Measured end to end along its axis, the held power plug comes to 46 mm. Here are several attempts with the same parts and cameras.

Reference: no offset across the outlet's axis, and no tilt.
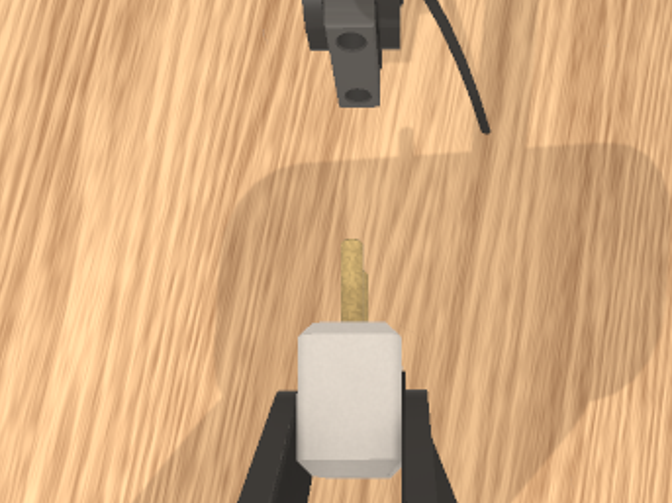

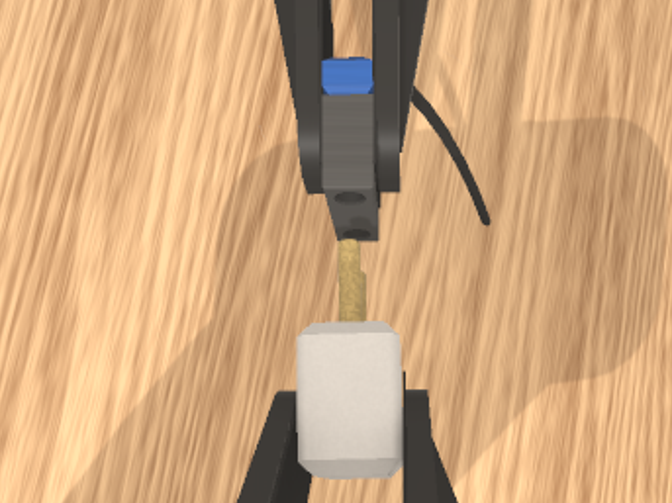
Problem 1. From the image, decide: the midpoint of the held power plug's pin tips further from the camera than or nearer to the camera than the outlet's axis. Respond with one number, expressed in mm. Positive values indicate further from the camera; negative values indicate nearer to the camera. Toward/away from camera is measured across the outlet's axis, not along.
0.4

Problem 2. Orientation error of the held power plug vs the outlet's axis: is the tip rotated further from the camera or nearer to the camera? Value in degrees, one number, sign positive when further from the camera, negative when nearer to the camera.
0.2

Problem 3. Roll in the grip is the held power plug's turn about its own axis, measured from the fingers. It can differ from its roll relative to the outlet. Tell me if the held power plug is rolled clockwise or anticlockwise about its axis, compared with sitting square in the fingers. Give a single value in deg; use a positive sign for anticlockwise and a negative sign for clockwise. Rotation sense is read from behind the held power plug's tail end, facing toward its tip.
0.0

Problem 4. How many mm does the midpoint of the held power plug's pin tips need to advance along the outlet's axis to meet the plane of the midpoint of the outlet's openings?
8.6 mm

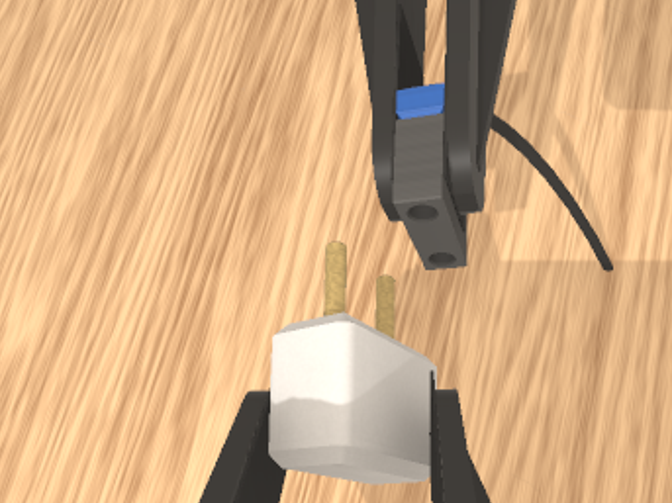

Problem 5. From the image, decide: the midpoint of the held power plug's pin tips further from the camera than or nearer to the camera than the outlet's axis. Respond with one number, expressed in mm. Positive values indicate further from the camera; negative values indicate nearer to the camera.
4.2

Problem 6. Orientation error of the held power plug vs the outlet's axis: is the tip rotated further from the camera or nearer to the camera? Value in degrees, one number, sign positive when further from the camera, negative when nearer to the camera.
-3.2

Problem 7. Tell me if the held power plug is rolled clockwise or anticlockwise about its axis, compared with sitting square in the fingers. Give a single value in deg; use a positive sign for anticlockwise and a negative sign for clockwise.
29.9

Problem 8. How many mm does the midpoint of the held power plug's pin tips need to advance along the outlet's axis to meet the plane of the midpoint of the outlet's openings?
4.2 mm

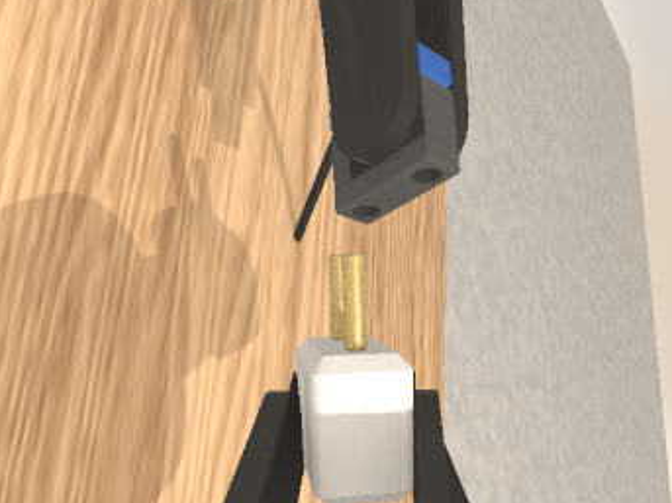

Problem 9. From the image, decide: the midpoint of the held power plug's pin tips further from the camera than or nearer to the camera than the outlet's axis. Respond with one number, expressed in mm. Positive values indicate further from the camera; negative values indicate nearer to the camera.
-11.8

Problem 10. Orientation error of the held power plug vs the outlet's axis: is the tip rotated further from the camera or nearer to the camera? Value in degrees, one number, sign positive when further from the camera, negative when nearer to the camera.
-22.9

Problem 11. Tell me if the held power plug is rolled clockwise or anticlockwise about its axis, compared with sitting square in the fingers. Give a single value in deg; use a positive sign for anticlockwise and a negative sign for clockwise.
-13.0

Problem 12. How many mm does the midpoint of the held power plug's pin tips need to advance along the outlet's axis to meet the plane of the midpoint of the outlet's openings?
17.6 mm

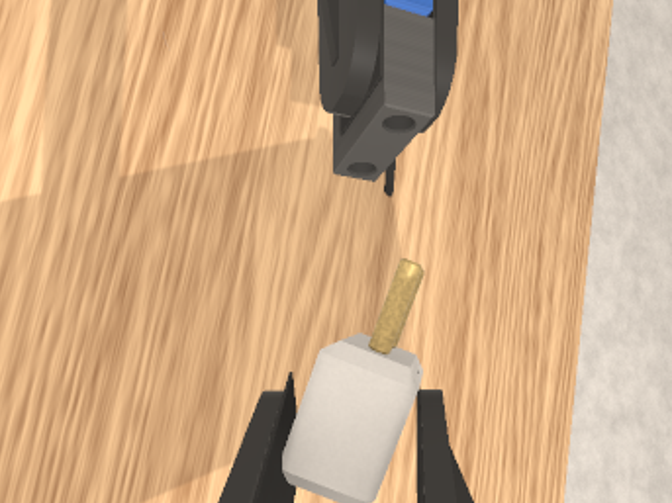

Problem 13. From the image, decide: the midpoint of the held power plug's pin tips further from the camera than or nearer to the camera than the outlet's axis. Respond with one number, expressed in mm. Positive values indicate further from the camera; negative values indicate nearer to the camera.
2.9

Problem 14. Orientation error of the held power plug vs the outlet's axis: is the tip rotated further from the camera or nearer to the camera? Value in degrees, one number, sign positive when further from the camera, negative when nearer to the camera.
-16.8

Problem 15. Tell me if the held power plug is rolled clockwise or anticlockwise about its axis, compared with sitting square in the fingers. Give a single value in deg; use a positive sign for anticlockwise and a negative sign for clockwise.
3.2

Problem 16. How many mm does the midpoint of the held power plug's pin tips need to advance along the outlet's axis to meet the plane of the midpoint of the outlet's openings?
22.3 mm

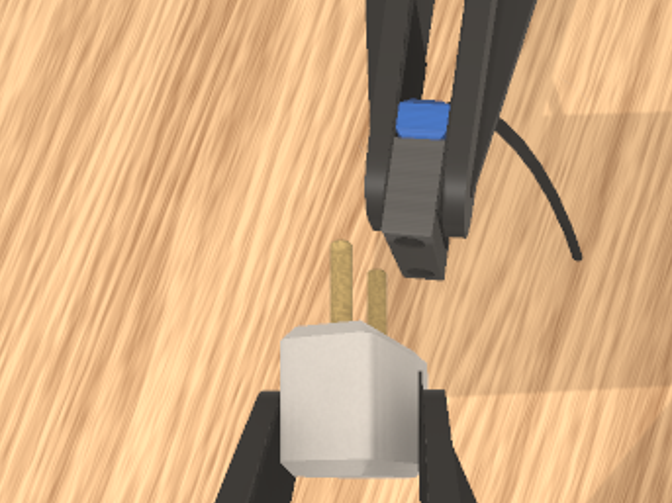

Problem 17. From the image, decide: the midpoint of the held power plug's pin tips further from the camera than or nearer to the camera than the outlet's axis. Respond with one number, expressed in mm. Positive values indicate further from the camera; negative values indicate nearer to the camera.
1.6

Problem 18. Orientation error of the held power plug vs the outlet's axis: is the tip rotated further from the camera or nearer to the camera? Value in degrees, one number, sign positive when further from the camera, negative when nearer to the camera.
1.9

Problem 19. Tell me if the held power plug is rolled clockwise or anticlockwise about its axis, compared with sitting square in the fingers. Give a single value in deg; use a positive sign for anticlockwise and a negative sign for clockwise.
19.0

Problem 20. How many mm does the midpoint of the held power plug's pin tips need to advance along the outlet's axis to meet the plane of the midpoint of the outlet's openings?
1.0 mm

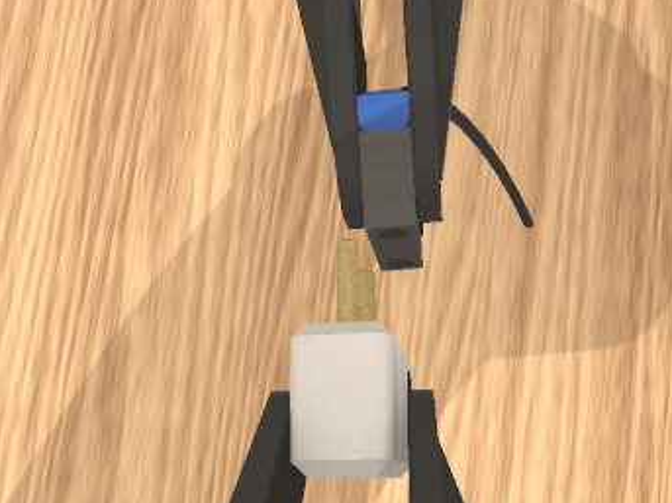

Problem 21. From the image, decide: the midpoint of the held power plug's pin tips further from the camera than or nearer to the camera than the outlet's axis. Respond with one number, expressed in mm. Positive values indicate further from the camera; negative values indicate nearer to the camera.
1.7

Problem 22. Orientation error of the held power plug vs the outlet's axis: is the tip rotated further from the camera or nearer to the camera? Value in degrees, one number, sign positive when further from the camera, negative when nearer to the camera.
1.6

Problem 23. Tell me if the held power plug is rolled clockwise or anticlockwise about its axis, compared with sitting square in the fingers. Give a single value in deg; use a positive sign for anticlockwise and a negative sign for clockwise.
7.1

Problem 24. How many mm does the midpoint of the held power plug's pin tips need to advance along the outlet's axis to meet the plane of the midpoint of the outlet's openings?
0.6 mm

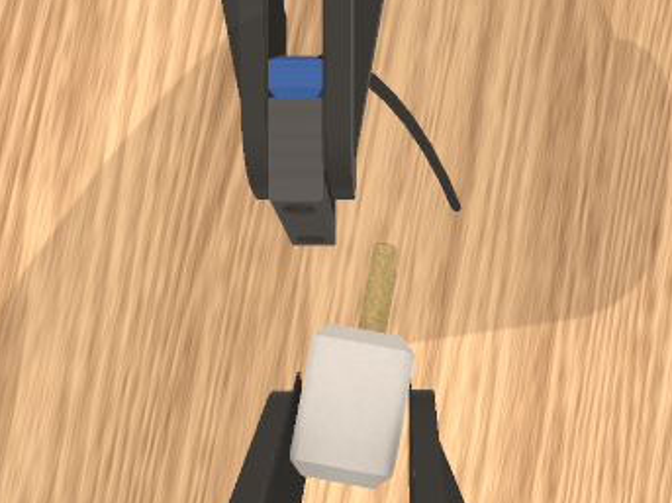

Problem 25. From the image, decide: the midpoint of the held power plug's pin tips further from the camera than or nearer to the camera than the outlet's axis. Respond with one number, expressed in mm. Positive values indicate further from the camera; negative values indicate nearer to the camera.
2.6

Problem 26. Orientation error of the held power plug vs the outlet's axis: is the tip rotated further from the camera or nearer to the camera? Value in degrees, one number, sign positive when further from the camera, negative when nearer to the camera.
-1.3

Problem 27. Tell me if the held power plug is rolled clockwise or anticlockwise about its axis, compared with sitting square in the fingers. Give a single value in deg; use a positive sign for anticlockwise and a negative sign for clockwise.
0.0

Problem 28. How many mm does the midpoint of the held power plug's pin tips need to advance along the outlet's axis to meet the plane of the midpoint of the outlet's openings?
5.6 mm
